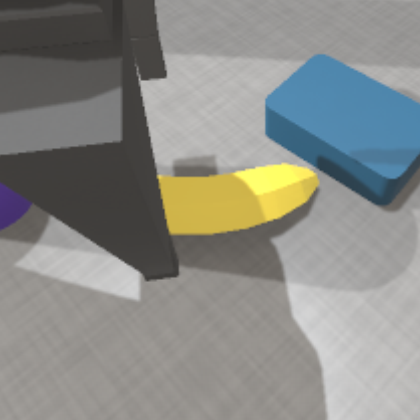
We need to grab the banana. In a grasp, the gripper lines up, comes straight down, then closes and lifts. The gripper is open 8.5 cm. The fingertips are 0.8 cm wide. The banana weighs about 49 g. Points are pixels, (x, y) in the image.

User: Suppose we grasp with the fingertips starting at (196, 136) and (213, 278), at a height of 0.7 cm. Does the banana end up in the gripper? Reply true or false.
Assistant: true
